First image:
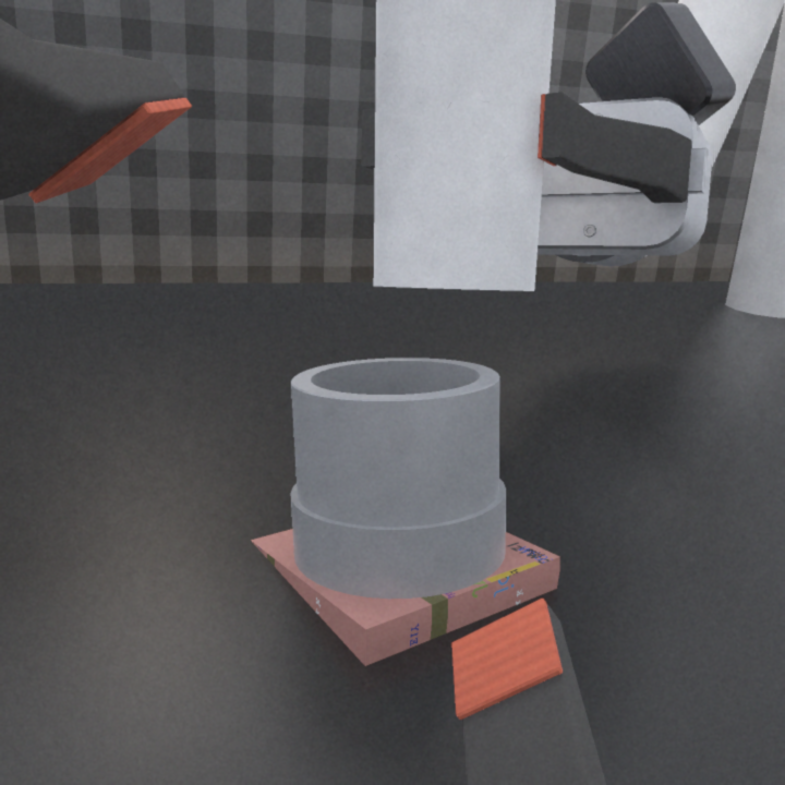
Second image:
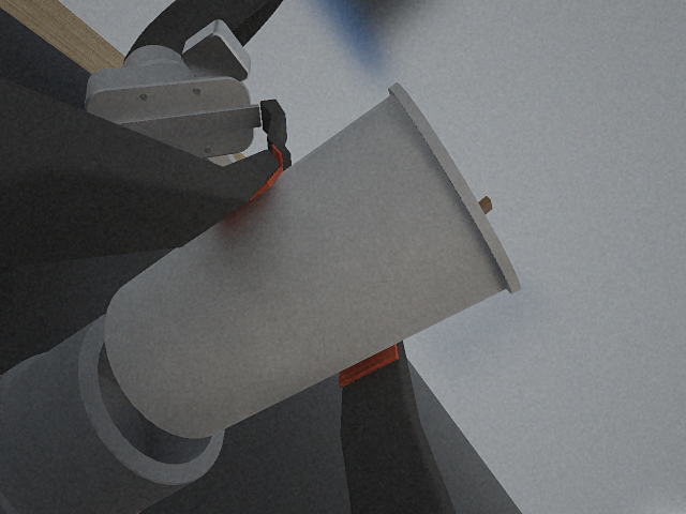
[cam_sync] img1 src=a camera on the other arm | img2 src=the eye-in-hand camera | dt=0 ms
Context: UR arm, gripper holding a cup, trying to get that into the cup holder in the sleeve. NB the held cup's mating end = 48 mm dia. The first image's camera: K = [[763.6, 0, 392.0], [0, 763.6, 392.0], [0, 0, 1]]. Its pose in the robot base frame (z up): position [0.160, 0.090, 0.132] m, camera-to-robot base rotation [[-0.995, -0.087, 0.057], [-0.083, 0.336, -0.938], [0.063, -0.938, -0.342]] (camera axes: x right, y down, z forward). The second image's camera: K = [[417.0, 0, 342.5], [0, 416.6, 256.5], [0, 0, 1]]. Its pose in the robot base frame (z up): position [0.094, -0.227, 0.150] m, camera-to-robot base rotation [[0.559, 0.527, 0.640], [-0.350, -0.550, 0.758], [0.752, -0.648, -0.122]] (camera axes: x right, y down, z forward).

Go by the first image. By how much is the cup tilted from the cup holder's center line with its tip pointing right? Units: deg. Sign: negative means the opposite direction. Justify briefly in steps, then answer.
Tip at (453, 288)
50 mm back along its center line: (460, 114)
If it were straight, that would be at (452, 112)
The difference has a component of 9.1 px right
At about 3.48 px/mm, that's 9.1 / 3.48 = 2.6 mm
Its rear end leans asin(2.6 / 50) = 3° that way, so its tip points left
Answer: -3

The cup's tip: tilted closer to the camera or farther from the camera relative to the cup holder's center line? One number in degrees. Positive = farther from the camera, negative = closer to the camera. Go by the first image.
-5

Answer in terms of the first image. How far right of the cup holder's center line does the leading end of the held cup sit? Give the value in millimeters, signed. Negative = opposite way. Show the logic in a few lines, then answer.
Tip at (453, 288), cup holder at (395, 376)
Gap along the axis ≈ 24.7 mm
Pushed straight in, it lands at (454, 369)
Its miss has a component of 58.9 px right
Scale that way ≈ 3.31 px/mm
Offset = 58.9 / 3.31 = 17.8 mm
Answer: 17.8

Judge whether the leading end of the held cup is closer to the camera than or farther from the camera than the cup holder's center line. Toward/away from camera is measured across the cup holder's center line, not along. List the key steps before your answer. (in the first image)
The first image: tip at (453, 288), cup holder at (395, 376)
The second image: tip at (183, 351), cup holder at (164, 387)
Let g be the gap along the axis, d the offset away from the first image's camera, and s the offset to the right in the first image
s ≈ 17.8 mm
In the first image it looks 25.9 mm out along the axis: 0.98 g + 0.2 d - 0.01 s = 25.9
In the second image it looks -5.8 mm across the axis (down is positive): 0.72 d - 0.69 s = -5.8
Solving: g = 24.8 mm, d = 9.0 mm
Answer: Farther
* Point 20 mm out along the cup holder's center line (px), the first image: (393, 308)
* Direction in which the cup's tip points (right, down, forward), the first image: [-0.03, 0.99, 0.14]
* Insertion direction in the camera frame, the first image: [0.03, 0.98, 0.22]
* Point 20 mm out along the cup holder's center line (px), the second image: (211, 358)
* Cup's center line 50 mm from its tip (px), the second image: (330, 262)
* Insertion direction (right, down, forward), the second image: [-0.84, 0.52, 0.15]
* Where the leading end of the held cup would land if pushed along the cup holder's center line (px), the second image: (115, 393)

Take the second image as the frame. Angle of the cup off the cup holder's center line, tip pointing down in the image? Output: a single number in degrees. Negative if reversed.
-1
